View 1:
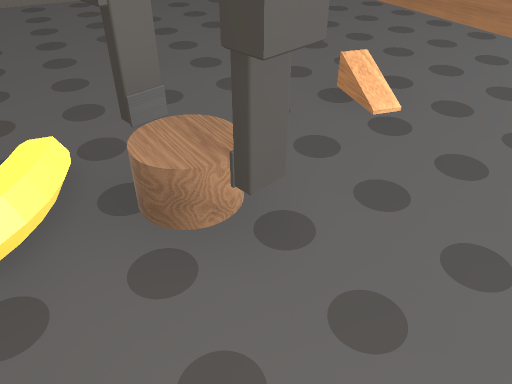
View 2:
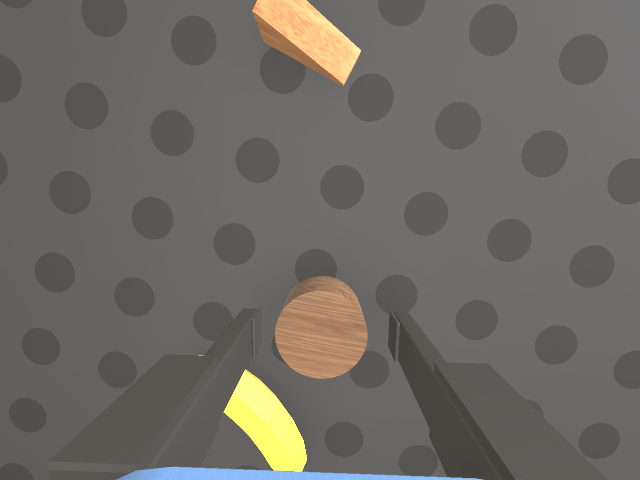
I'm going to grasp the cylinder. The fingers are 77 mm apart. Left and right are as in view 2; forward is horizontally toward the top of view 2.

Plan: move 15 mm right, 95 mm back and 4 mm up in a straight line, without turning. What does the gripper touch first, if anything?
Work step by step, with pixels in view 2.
Path of the gripper's tip: (325, 326) to (347, 472)
Height above the table: 29 mm to 34 mm
Nothing is in the way.
Answer: Nothing
